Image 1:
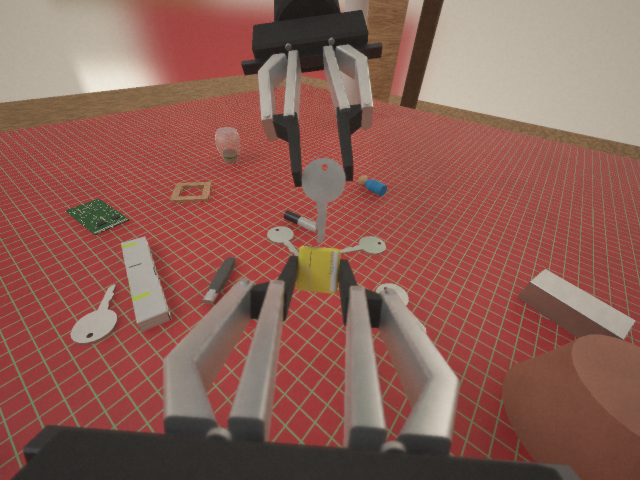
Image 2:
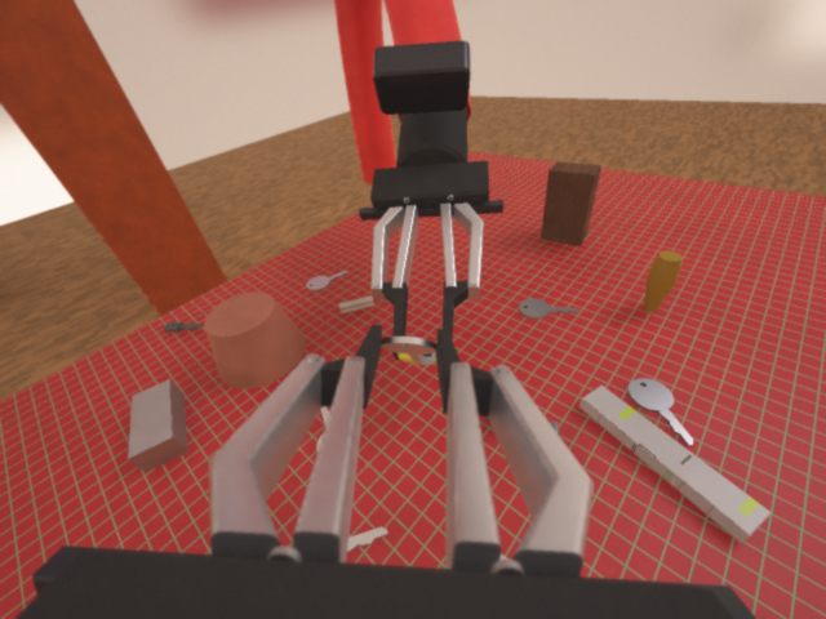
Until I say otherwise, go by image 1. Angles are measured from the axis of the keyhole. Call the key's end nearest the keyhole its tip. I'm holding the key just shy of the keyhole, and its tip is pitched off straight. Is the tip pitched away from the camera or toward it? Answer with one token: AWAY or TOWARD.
AWAY

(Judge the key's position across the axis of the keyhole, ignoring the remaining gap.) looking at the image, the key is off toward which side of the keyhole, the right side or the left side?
the right side

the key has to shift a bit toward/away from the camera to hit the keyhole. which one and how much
toward, 3.6 mm

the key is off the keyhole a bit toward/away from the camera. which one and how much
away, 3.6 mm

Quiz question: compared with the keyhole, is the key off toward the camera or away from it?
Away from it
